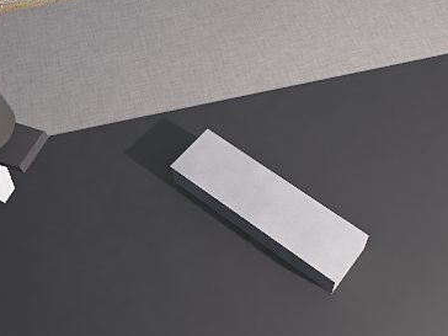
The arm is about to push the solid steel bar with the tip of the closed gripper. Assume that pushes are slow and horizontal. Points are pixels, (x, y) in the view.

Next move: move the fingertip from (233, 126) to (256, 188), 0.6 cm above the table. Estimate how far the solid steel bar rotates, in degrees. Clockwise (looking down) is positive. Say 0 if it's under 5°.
-15
